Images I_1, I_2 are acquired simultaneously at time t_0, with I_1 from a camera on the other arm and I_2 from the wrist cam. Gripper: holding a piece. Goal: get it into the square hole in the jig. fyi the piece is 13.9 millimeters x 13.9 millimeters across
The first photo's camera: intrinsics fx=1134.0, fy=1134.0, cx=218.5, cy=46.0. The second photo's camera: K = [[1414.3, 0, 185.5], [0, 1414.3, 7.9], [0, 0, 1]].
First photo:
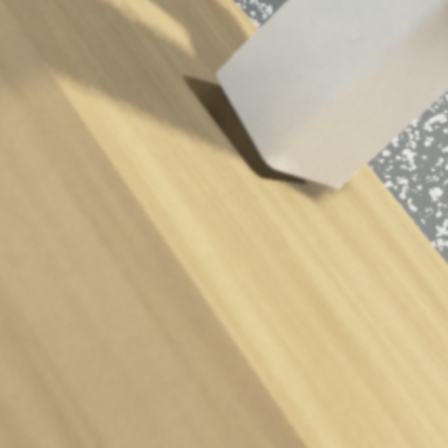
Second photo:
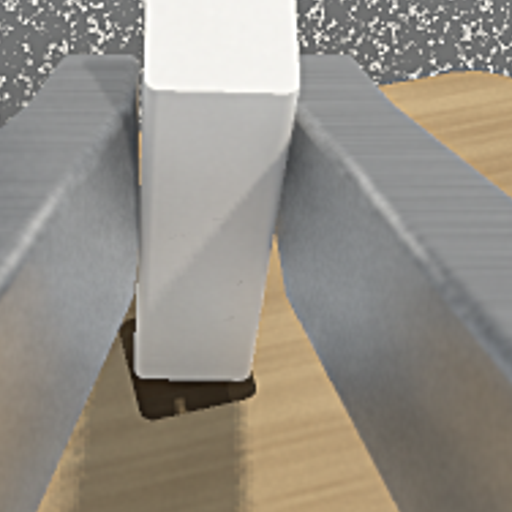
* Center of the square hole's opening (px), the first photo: [246, 130]
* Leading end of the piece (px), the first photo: [278, 130]
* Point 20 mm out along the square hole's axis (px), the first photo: [383, 3]
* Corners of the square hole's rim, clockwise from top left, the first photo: [178, 72], [236, 89], [310, 185], [256, 178]
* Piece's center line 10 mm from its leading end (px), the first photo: [343, 68]
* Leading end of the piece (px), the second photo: [192, 326]
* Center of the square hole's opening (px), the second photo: [186, 358]
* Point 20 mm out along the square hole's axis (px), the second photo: [186, 259]
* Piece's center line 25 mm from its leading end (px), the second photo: [203, 216]
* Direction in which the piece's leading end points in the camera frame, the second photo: [-0.04, 0.65, 0.76]
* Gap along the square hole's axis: 2.2 mm
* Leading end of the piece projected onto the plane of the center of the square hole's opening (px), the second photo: [192, 336]
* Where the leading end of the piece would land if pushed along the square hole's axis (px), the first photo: [264, 143]
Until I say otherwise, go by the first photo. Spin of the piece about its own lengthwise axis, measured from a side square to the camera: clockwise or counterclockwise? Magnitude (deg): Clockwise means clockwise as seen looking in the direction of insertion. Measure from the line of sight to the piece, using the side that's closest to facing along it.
33.9 deg clockwise
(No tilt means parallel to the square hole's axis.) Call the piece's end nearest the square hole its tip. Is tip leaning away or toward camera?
away
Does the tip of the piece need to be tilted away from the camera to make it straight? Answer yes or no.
no
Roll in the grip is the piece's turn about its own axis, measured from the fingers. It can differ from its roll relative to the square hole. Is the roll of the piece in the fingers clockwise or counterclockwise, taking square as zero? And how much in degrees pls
0.1 deg clockwise
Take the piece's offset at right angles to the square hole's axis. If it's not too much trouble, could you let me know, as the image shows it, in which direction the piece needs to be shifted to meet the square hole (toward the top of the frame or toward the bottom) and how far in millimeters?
Toward the top of the frame, 2.4 mm
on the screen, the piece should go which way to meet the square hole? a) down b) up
b
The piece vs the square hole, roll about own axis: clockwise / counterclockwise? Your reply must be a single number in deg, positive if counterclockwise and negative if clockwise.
-14.3
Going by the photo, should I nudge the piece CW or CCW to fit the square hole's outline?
Nudge it 14.3° CCW.
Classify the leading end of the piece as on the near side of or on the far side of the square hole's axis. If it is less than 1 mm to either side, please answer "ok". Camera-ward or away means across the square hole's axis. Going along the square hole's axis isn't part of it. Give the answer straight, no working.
Far side
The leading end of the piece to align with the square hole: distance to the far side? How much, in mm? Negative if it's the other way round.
-2.1
